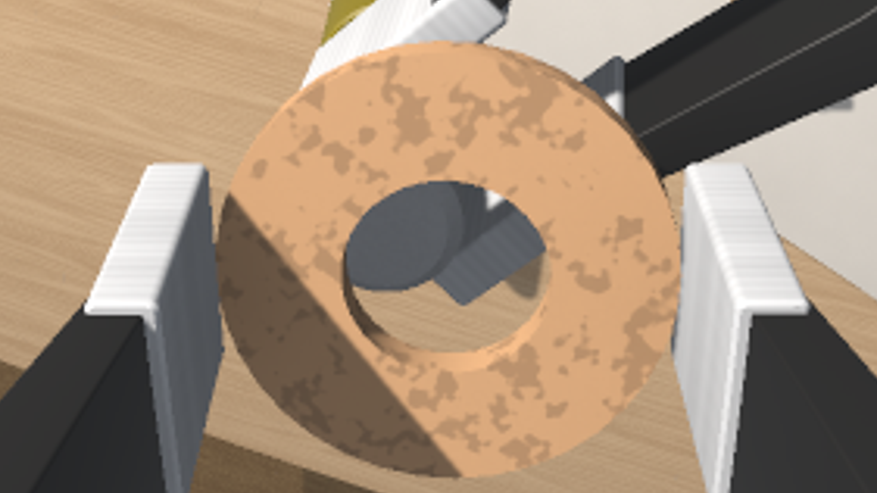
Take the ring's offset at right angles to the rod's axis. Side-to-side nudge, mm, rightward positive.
-8 mm
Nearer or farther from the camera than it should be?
nearer
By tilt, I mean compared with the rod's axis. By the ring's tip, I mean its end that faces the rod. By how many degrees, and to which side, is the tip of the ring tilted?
4° to the right
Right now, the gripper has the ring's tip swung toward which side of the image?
Right
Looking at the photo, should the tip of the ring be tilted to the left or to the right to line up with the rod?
To the left.
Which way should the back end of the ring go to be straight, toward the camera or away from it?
Away from the camera, by 4°.
